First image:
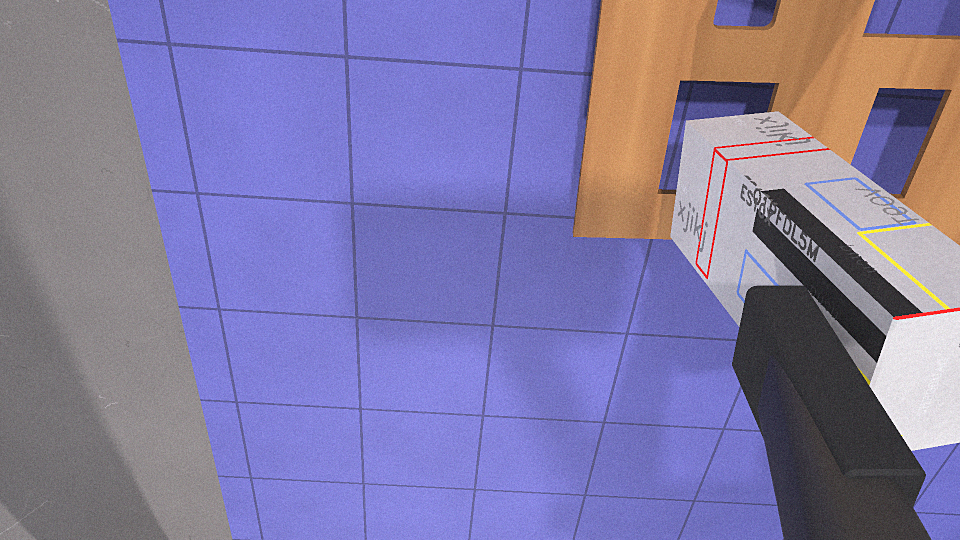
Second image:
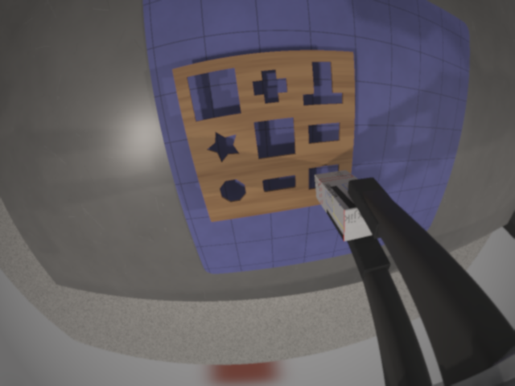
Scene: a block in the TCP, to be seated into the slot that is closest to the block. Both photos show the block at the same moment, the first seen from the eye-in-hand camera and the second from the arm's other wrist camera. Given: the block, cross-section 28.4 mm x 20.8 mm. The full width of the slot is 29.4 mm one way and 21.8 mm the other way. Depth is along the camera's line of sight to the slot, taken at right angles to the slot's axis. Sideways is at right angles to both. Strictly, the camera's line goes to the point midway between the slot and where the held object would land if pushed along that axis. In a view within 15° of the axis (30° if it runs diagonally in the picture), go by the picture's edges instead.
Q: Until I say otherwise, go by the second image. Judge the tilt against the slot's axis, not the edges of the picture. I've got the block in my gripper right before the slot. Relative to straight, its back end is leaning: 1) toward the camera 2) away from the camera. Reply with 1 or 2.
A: 1
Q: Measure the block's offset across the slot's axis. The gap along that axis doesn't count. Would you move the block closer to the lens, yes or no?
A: Yes
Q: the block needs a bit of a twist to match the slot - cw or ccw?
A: cw
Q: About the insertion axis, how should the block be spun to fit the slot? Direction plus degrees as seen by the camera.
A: CW 2.4°
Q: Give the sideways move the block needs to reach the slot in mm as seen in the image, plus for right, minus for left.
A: -1 mm
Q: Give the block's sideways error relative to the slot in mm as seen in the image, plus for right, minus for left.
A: +1 mm
